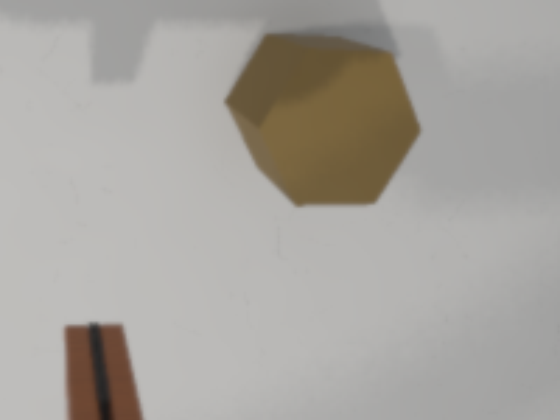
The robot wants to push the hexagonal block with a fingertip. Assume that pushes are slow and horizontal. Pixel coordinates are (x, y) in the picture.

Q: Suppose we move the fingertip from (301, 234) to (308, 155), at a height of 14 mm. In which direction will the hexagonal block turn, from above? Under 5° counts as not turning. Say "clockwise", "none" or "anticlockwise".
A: none
